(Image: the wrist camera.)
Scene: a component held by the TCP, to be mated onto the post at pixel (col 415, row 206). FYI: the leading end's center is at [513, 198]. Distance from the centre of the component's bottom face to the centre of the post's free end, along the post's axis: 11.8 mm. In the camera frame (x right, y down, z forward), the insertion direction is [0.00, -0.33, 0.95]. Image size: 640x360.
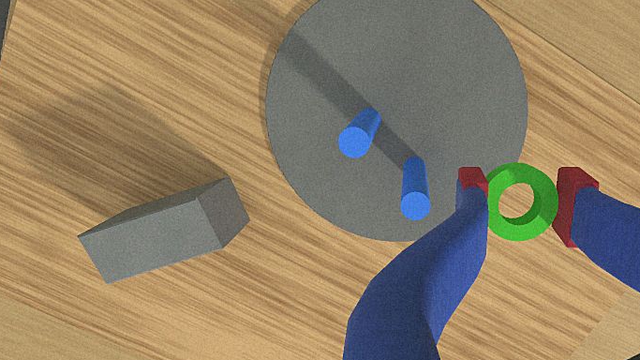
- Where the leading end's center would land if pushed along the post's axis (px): [505, 187]
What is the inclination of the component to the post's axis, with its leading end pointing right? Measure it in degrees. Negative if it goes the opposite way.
-2
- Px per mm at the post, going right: 2.9
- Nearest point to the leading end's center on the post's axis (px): [415, 218]
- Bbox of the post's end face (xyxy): [400, 191, 430, 220]
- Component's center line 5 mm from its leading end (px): [517, 201]
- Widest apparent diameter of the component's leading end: 74 px
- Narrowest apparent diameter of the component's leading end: 69 px
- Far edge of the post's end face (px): [420, 219]
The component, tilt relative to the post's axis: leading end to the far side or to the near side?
Far side
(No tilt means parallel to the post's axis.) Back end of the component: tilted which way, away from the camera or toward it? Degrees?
Toward the camera, 5°
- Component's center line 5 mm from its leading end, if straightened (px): [517, 203]
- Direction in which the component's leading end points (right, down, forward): [-0.01, -0.24, 0.97]
